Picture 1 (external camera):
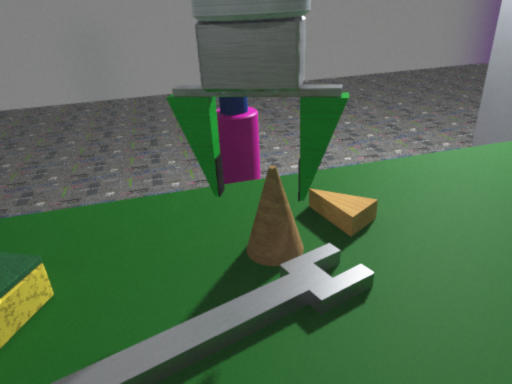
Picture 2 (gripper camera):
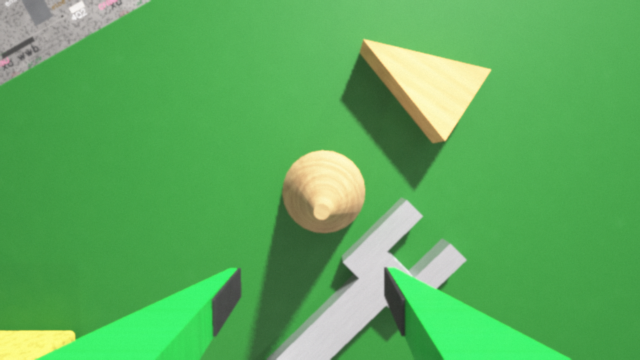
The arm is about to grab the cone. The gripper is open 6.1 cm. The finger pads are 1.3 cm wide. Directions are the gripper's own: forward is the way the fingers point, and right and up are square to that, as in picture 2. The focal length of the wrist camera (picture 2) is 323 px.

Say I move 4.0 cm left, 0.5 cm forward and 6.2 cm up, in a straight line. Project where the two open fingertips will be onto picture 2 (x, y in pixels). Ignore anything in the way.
(149, 139) and (288, 137)

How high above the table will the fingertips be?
6.6 cm

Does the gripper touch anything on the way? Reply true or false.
true

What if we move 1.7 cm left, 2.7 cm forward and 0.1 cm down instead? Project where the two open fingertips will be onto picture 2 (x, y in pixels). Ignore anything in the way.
(221, 265) and (340, 264)

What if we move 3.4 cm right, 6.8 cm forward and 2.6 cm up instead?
(322, 201) and (419, 201)

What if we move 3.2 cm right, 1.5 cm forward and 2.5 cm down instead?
(318, 321) and (446, 321)

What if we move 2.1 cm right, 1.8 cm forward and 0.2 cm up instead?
(293, 264) and (421, 264)

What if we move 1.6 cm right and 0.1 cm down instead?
(278, 284) and (421, 284)

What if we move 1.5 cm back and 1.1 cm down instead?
(231, 325) and (390, 325)

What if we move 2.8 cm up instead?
(239, 217) and (383, 216)
